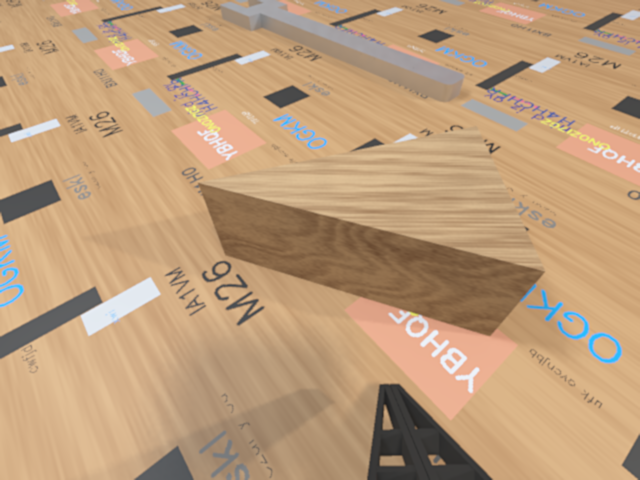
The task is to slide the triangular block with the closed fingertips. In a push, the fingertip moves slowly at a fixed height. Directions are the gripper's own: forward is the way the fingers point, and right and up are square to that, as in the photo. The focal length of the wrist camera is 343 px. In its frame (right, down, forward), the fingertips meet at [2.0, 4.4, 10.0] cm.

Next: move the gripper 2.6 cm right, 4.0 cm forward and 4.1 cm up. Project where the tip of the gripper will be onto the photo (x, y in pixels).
[434, 239]

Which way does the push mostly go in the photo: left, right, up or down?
up

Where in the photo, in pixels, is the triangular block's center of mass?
[391, 225]

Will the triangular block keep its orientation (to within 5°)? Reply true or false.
false
